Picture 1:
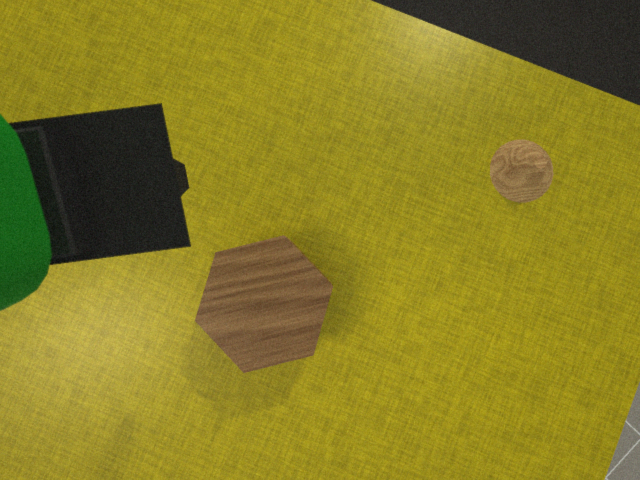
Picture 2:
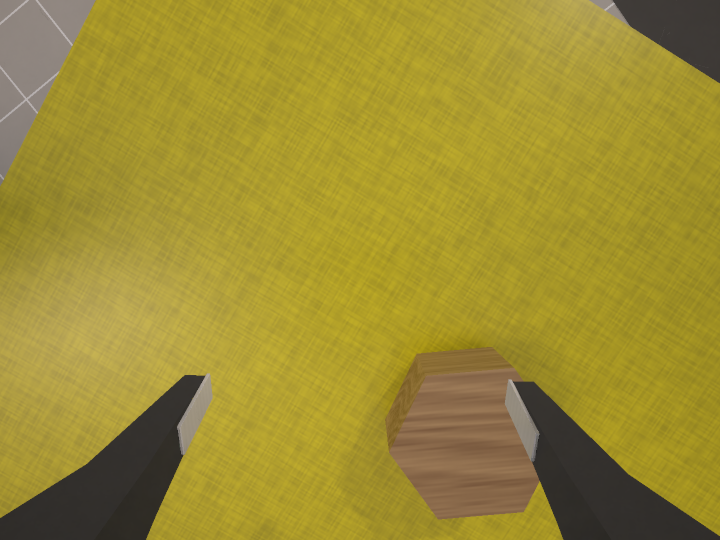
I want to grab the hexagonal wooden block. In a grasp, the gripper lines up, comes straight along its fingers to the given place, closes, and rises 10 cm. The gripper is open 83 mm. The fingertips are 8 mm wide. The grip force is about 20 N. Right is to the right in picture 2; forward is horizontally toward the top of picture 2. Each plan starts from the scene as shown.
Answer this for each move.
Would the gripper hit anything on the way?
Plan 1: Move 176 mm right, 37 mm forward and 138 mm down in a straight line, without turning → Yes.
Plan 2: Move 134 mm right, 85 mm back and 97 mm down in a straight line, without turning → Yes.
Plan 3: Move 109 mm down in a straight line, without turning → No.
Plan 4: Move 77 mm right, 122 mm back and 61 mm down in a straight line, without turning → No.
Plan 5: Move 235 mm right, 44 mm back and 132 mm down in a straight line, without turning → Yes.
